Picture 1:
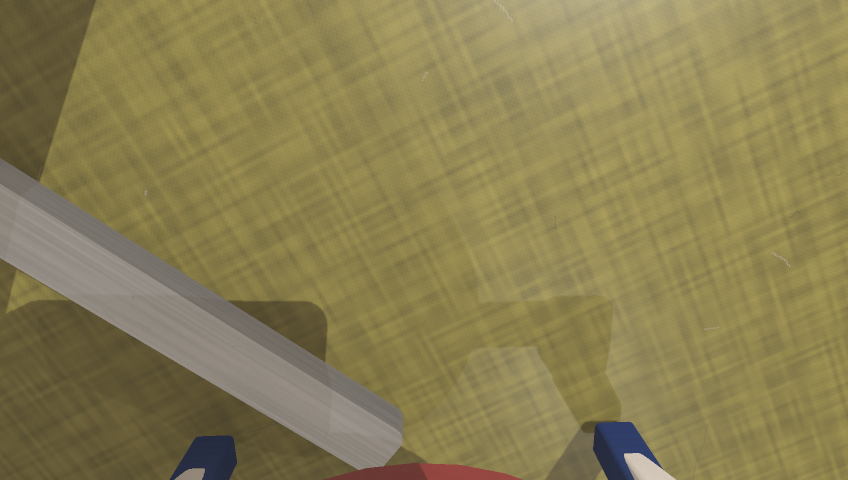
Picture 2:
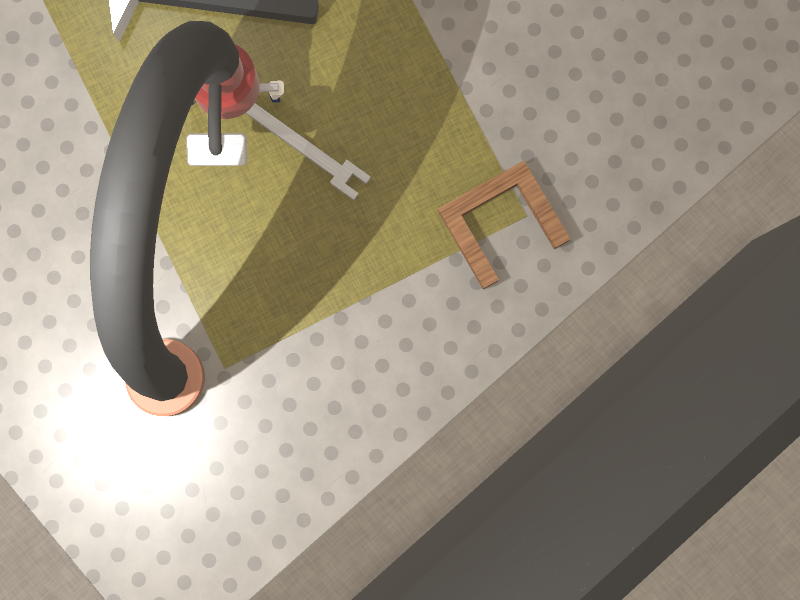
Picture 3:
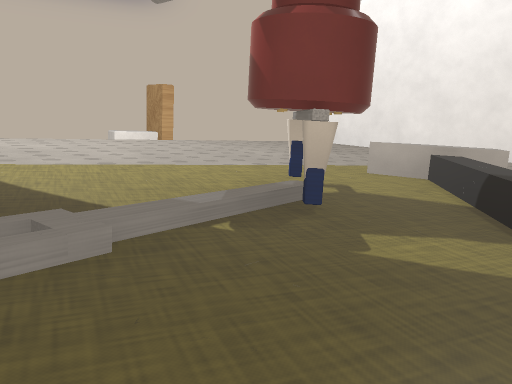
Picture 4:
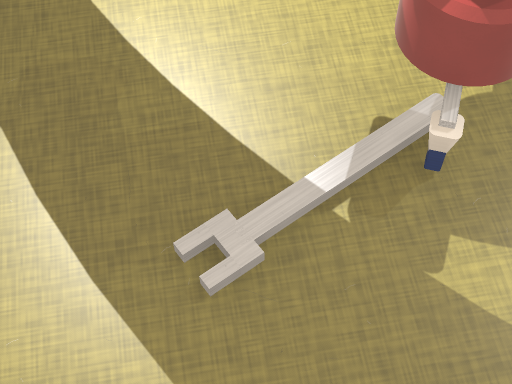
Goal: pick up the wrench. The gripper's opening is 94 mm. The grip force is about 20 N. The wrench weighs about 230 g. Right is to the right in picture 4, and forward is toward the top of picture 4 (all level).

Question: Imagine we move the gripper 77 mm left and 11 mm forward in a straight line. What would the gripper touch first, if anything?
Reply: The wrench
